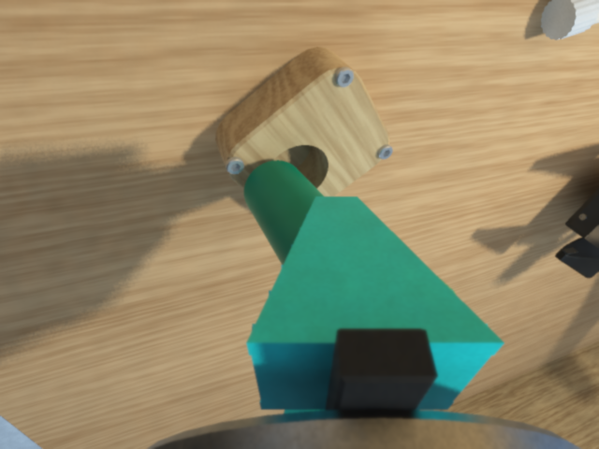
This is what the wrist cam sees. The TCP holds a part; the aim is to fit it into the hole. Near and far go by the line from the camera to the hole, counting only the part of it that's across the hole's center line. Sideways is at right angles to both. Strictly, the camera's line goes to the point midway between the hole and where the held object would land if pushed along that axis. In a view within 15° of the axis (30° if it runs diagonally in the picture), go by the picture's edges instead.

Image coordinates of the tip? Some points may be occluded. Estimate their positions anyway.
x=272, y=187

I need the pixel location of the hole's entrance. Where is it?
x=297, y=174

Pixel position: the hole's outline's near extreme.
x=285, y=150

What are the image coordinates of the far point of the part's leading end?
x=283, y=205

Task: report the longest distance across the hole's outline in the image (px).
68

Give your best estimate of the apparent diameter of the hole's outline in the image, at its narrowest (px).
50

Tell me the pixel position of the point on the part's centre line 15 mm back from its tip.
x=284, y=203

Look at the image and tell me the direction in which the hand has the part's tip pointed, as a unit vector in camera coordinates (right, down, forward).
[-0.37, -0.49, 0.79]

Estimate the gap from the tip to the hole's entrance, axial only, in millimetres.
4

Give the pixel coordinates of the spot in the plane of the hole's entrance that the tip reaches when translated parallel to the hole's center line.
x=269, y=181

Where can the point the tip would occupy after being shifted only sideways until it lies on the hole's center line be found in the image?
x=300, y=179

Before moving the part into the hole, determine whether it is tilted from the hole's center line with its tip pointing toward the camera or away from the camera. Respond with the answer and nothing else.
Away

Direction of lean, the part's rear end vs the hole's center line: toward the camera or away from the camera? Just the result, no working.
Toward

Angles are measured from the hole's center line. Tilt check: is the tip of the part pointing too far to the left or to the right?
left

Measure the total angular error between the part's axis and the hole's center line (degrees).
13
